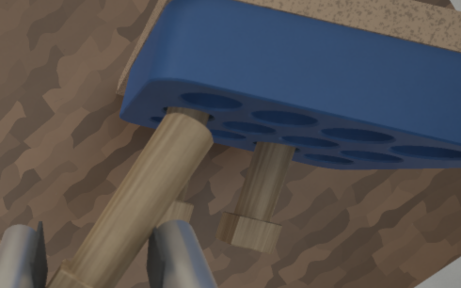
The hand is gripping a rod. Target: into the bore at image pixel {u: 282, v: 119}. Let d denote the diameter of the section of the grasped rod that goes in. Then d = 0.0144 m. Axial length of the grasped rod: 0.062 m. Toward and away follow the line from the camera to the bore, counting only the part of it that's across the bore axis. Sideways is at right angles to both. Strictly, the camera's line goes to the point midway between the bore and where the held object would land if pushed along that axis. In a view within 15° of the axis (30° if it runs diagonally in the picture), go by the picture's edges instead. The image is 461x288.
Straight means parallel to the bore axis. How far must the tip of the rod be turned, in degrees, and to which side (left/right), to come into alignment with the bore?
17 degrees, left

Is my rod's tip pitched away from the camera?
Yes.

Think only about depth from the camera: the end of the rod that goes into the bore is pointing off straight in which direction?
Away from the camera

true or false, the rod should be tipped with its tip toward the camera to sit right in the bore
true

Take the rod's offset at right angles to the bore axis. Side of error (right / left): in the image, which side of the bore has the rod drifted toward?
Left

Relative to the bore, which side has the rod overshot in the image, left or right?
Left

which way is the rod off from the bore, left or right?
left

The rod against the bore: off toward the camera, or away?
toward the camera

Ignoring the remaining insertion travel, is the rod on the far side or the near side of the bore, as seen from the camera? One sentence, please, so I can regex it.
It is on the near side.
